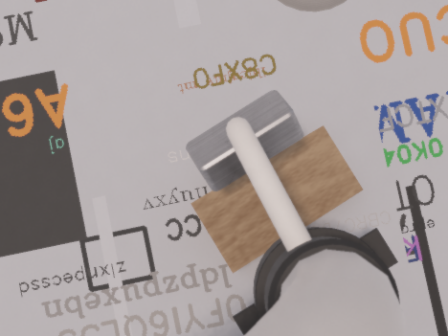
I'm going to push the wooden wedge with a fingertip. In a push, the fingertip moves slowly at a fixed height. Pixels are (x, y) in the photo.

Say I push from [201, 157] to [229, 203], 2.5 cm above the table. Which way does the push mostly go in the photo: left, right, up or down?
down

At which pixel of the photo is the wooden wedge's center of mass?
[260, 208]

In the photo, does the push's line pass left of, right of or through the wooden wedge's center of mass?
Left of it

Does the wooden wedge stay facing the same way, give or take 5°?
No
